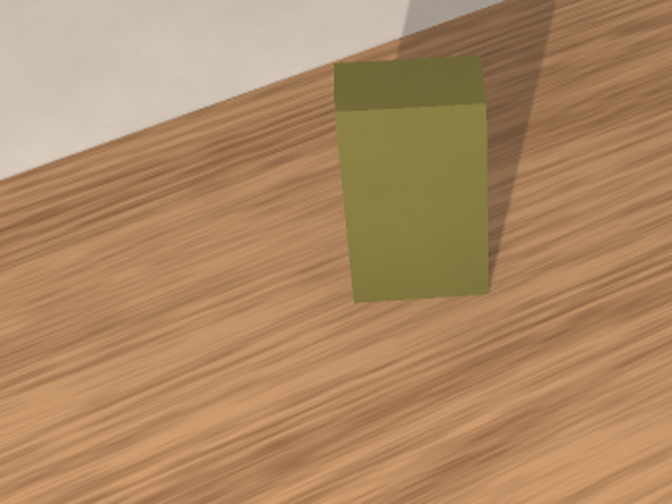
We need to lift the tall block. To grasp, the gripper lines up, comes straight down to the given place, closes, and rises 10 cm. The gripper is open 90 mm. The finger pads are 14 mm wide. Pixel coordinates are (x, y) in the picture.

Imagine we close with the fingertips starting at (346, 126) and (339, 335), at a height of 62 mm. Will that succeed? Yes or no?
No
